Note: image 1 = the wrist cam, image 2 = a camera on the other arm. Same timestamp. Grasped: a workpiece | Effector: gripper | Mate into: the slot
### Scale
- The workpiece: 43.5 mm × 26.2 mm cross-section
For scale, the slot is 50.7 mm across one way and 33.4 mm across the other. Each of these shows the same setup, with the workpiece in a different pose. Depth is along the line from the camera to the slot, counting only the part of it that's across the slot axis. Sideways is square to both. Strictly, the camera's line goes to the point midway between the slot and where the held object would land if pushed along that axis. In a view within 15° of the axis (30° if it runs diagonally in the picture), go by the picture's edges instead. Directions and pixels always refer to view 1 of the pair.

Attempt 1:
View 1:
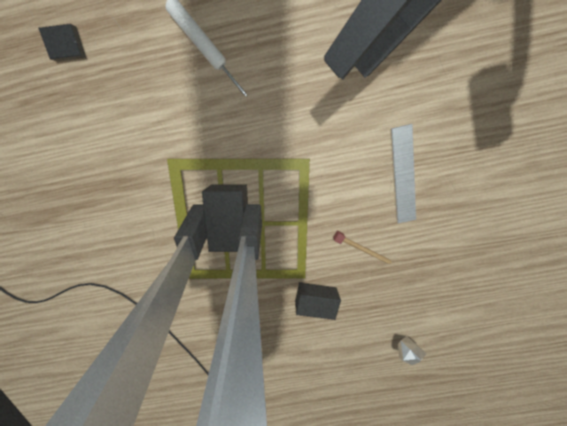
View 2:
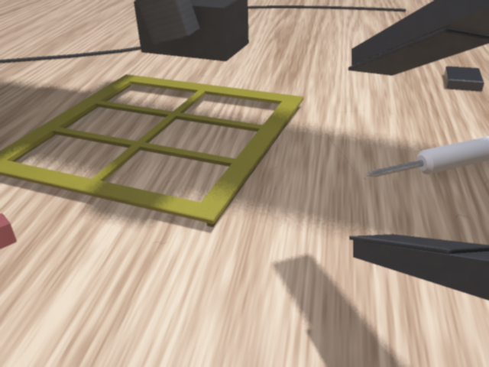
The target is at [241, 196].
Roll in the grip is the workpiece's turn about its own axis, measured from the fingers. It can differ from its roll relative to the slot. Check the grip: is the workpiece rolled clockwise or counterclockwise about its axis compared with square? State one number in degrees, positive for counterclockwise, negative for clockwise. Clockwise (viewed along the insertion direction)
0.0
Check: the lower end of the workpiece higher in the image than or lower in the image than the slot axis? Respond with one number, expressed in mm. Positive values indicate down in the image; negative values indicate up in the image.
0
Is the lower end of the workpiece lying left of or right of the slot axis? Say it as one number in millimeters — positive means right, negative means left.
0
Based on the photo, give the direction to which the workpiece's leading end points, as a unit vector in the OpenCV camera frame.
[-0.01, -0.32, 0.95]
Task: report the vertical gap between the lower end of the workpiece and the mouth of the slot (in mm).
46 mm

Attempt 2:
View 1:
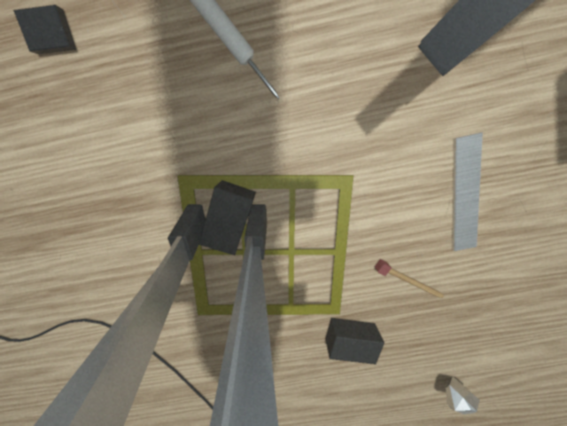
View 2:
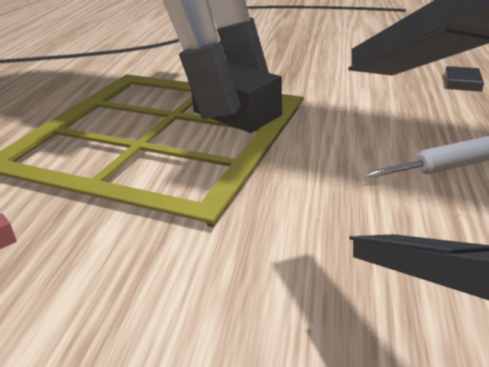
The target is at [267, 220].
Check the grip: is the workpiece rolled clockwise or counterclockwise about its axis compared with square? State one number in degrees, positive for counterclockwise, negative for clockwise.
-20.1
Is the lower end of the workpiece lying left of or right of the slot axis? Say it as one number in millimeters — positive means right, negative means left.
-28
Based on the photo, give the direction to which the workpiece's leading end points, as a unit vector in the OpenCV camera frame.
[-0.03, -0.34, 0.94]
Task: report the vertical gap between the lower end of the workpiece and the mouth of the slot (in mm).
1 mm
